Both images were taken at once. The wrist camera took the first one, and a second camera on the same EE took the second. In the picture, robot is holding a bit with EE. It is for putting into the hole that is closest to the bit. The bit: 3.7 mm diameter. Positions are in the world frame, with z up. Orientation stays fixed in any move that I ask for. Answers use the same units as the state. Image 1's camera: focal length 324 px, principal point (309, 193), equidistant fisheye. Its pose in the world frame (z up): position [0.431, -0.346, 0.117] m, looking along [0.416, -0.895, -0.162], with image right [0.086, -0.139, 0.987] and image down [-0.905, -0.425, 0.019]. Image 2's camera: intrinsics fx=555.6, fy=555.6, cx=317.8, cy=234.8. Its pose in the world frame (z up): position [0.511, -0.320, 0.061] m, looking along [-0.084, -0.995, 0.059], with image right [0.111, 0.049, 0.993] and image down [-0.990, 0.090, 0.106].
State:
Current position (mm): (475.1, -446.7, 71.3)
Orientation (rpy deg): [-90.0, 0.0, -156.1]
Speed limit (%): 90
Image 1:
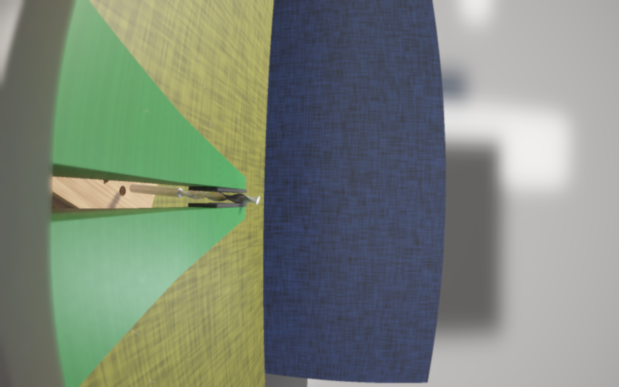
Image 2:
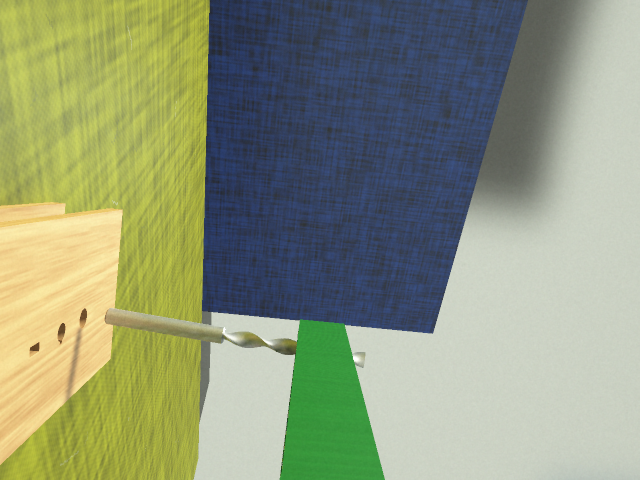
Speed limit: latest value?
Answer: 90%

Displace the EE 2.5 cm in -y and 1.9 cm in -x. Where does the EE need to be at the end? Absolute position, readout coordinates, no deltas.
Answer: (456.1, -471.7, 71.3)

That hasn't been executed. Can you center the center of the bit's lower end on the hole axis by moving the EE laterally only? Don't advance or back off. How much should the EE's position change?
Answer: (-1.2, -0.4, 0.0)
